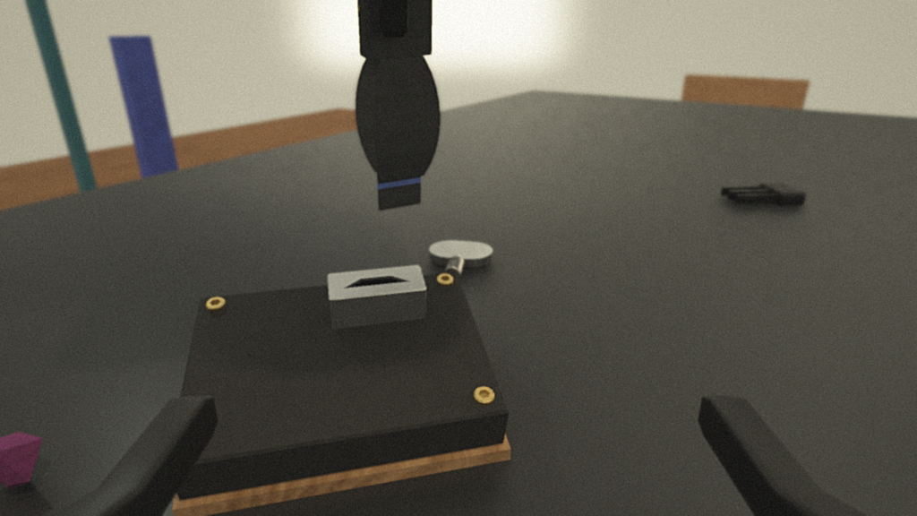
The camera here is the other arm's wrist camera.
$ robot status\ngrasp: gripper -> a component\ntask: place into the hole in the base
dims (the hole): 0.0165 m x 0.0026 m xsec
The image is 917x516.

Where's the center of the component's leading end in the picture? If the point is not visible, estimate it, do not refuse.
(398, 206)
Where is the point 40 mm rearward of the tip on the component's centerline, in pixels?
(396, 71)
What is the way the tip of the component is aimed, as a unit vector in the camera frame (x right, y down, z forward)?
[-0.04, 0.85, 0.53]
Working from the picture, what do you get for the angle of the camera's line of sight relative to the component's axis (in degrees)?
64°
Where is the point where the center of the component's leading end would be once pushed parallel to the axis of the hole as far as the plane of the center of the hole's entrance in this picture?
(399, 252)
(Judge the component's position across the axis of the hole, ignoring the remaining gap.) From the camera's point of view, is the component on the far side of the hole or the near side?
The far side
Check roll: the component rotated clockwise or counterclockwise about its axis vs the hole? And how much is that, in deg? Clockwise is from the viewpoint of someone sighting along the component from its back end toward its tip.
counterclockwise, 13°
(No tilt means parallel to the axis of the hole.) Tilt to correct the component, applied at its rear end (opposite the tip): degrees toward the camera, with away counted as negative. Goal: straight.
5°
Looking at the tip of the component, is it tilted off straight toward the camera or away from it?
Toward
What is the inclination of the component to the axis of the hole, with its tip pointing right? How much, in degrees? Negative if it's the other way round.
0
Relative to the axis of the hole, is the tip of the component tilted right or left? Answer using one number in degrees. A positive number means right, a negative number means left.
0
